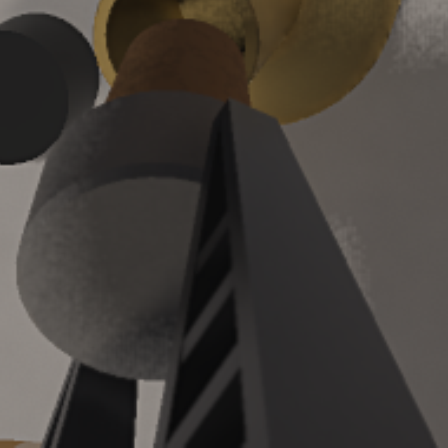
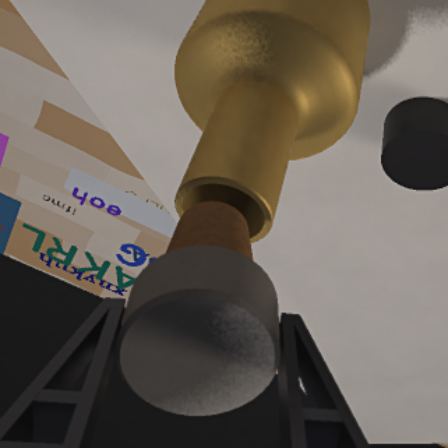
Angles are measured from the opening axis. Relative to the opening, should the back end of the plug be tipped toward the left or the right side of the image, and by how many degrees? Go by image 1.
Toward the left side, 11 degrees

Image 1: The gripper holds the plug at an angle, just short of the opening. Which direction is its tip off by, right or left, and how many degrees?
Left, 11 degrees

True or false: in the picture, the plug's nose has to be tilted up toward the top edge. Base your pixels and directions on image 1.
False

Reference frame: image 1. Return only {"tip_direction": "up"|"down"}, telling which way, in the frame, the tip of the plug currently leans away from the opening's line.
{"tip_direction": "up"}

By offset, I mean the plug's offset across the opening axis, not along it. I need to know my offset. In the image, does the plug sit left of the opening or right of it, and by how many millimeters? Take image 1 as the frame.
Right of it, 4.2 mm

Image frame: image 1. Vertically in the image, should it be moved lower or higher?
Higher

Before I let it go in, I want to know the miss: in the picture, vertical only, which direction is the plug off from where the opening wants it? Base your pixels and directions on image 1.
Down
